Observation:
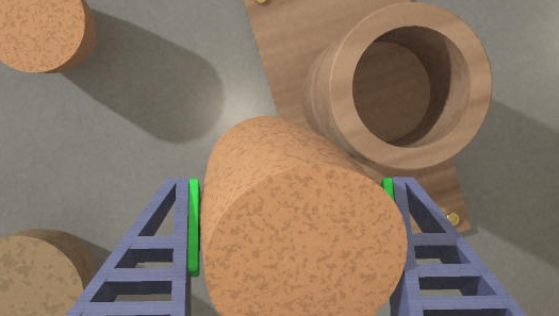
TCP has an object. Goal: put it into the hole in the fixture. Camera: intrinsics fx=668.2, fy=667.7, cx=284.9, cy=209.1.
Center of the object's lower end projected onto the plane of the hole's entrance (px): (260,160)
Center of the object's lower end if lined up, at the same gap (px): (456,80)
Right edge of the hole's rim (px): (470,87)
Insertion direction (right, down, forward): [-0.07, -0.14, 0.99]
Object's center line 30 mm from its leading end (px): (304,252)
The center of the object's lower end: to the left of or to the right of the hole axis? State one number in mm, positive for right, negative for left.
-34.4
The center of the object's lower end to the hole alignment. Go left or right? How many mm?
Right, 34.4 mm
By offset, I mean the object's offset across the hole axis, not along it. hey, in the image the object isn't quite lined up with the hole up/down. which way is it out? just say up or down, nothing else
down
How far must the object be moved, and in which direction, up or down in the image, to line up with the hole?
16.3 mm up
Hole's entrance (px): (411,87)
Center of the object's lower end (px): (265,171)
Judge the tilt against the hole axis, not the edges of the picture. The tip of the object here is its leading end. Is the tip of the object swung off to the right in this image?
No.
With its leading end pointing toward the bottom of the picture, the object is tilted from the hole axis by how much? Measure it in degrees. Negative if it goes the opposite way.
-18
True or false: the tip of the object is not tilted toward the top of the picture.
False
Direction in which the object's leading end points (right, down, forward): [-0.21, -0.43, 0.88]
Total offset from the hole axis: 38.0 mm
